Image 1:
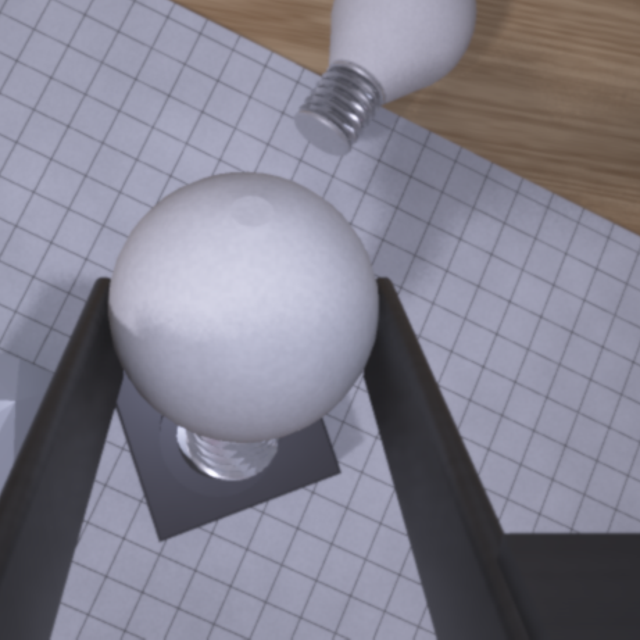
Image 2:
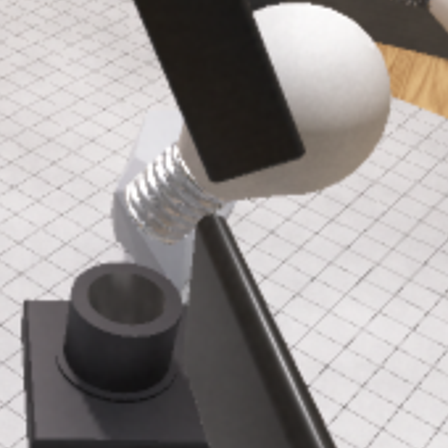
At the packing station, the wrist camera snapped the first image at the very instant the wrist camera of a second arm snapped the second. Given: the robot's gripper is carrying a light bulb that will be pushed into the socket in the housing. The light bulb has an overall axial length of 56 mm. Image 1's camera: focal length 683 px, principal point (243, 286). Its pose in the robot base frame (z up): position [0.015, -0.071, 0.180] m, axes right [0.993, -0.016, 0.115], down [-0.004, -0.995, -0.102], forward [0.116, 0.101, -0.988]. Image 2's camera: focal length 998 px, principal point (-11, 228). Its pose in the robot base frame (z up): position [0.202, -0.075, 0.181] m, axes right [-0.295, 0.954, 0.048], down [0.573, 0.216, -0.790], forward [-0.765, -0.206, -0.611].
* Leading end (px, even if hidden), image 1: (231, 438)
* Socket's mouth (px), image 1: (219, 435)
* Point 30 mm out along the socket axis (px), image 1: (233, 455)
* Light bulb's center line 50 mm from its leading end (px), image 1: (248, 248)
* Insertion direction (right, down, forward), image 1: [-0.12, 0.10, 0.99]
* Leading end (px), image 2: (152, 213)
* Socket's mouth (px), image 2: (126, 297)
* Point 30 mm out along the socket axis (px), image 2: (145, 191)
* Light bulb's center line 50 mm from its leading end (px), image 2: (337, 60)
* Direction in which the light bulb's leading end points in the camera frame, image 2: [-0.58, 0.55, 0.60]
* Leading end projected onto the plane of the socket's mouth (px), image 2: (136, 300)
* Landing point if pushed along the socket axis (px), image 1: (220, 424)
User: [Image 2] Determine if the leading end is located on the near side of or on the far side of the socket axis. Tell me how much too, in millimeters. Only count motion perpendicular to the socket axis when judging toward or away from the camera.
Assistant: Near side, 0.4 mm
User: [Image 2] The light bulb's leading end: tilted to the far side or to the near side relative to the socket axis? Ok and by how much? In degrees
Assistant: Far side, 1°
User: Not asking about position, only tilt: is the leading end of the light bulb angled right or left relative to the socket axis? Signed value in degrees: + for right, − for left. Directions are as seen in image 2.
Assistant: -34
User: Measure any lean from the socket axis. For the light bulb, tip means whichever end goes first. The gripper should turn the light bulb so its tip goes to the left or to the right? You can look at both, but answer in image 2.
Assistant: So the tip goes to the right.
